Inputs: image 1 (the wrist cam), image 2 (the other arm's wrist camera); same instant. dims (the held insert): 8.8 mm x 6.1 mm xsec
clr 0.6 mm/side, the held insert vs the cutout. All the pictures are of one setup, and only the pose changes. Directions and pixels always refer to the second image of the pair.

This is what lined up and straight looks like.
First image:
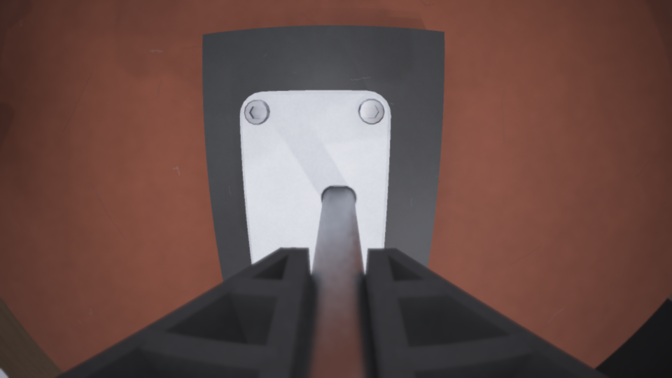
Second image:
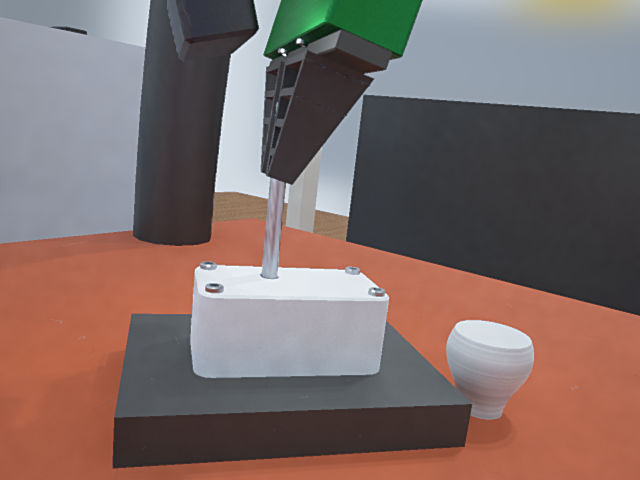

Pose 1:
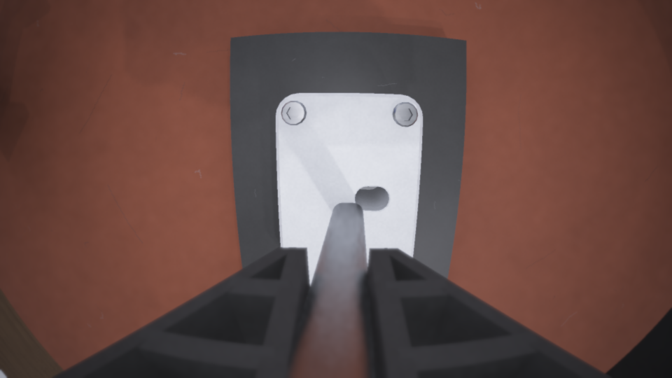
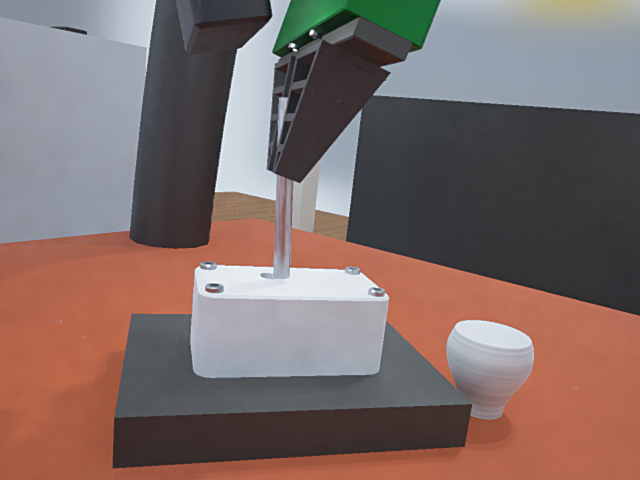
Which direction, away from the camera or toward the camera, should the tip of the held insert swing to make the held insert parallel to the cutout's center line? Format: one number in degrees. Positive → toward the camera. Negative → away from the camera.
+2.8
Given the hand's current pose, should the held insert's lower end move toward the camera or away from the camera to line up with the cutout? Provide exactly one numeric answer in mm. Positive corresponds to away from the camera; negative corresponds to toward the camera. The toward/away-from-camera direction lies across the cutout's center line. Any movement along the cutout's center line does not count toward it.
+6
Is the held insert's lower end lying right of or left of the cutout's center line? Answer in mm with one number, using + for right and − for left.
+5
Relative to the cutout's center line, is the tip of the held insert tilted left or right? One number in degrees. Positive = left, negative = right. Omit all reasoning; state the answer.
-3.4
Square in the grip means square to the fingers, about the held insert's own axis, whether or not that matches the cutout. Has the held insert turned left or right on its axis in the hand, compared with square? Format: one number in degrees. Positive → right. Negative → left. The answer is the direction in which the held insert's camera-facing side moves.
-0.2
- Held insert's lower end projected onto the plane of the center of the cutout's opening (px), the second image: (280, 280)
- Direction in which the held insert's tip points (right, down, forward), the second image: [-0.05, 0.97, 0.25]

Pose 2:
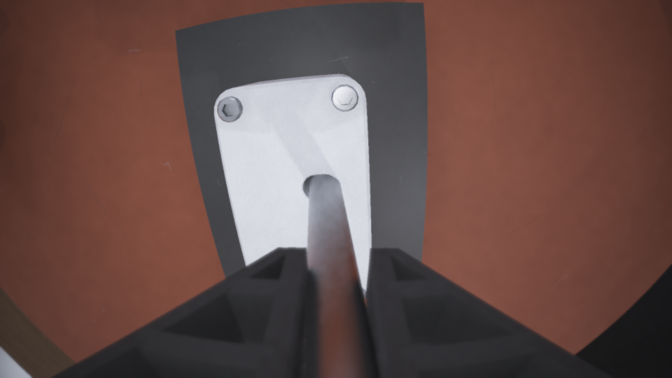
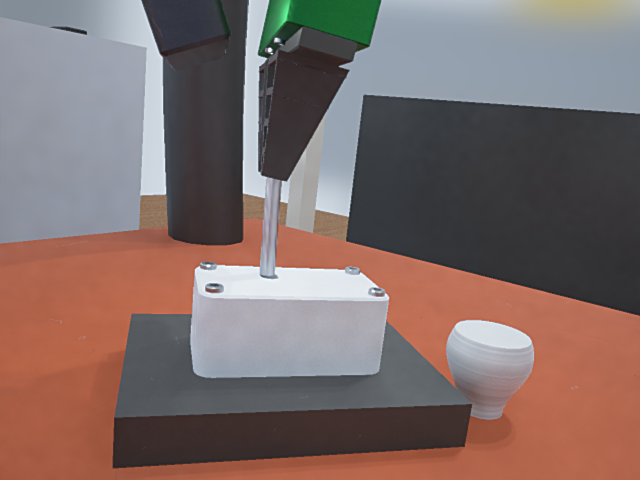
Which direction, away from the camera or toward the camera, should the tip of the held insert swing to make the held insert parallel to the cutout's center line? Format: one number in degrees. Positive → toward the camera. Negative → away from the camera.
-3.7
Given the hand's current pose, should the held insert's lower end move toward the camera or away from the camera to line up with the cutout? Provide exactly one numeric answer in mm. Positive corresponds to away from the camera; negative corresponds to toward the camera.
-1
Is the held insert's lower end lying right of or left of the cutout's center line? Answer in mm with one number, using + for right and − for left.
-1
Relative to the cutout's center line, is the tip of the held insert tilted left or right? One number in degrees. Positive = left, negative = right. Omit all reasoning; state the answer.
-0.9
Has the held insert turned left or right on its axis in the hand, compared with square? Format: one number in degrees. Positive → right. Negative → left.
-16.0
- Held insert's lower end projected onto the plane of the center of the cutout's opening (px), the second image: (267, 274)
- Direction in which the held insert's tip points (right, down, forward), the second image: [-0.09, 0.99, 0.14]

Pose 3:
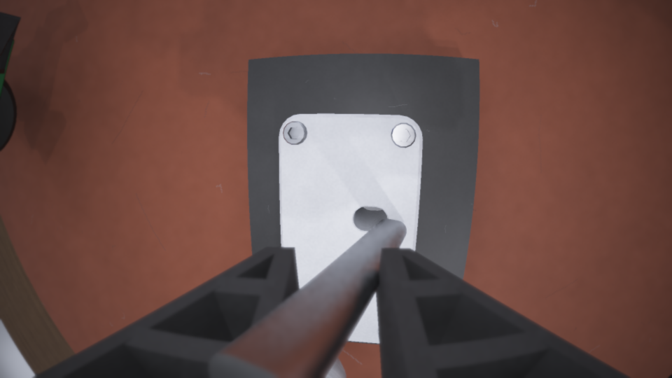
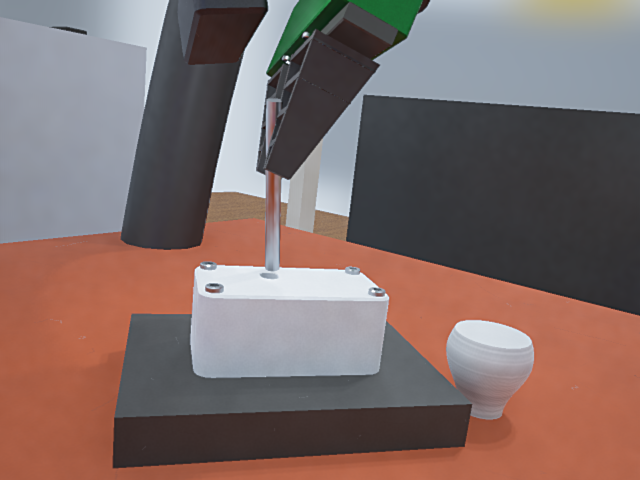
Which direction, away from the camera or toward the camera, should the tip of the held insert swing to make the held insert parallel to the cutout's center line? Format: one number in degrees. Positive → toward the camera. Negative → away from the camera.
+10.5
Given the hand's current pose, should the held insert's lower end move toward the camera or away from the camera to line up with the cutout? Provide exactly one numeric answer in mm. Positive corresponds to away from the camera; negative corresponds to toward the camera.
-7
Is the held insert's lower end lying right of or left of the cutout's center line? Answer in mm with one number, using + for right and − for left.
+1
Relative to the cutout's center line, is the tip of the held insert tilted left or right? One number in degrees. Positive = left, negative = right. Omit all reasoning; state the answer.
-4.1
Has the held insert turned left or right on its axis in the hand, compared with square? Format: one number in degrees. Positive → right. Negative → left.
-6.8
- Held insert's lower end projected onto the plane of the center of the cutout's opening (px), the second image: (271, 271)
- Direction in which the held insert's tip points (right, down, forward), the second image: [-0.05, 0.92, 0.38]

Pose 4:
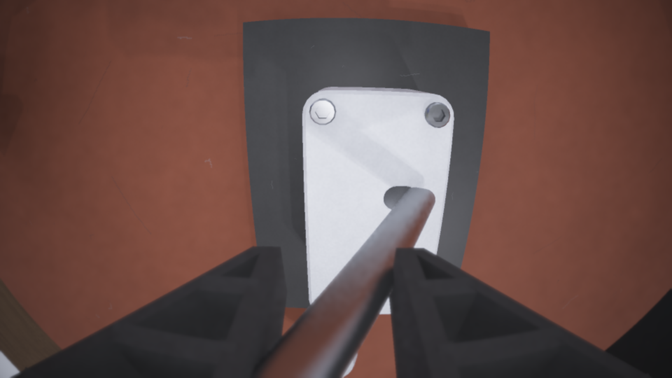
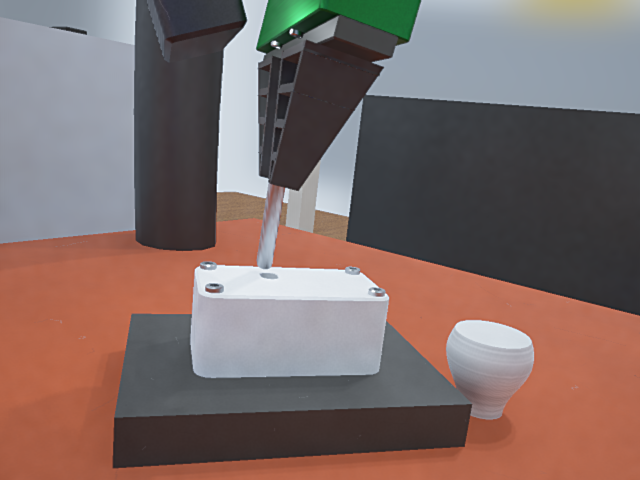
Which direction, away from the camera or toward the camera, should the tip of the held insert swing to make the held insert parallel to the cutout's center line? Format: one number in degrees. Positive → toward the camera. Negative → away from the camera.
+25.1
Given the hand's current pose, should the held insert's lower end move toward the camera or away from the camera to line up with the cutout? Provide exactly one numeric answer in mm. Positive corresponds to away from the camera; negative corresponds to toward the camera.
-4
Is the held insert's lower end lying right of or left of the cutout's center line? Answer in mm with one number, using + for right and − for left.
-3
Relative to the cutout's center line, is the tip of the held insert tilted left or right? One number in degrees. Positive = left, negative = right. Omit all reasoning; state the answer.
+3.4
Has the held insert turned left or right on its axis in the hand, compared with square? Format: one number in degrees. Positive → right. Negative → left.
-0.3
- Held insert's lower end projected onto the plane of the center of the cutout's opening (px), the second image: (263, 272)
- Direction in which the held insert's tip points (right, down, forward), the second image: [-0.19, 0.78, 0.59]
